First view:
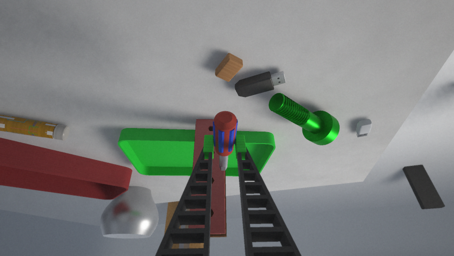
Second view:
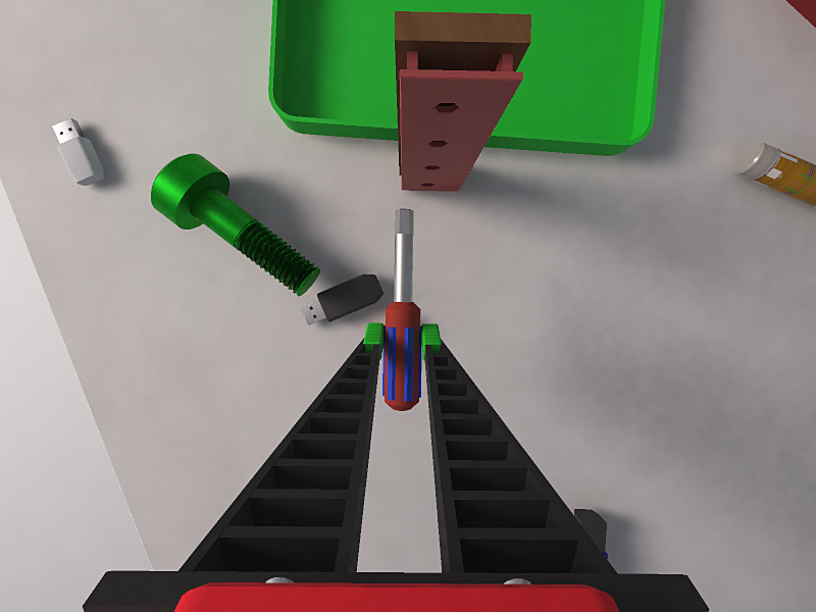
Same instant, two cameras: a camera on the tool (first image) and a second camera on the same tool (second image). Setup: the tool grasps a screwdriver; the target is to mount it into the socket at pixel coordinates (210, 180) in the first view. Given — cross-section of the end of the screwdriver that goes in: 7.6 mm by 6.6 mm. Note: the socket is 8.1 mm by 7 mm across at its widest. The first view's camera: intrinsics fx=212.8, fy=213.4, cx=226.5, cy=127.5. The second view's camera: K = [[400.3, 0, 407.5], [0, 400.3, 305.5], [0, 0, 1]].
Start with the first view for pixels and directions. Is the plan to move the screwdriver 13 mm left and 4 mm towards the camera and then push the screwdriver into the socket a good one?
Yes. It's already straight, so go ahead.
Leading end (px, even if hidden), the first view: (223, 167)
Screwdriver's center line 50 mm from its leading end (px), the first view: (224, 142)
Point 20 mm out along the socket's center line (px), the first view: (209, 173)
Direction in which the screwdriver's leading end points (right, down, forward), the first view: [-0.03, 0.53, 0.84]
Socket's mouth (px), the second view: (437, 144)
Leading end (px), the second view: (404, 210)
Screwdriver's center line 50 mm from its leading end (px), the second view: (402, 331)
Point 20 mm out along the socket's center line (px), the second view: (436, 195)
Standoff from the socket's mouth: 25 mm
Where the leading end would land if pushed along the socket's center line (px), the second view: (405, 147)
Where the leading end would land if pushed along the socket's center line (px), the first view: (222, 176)
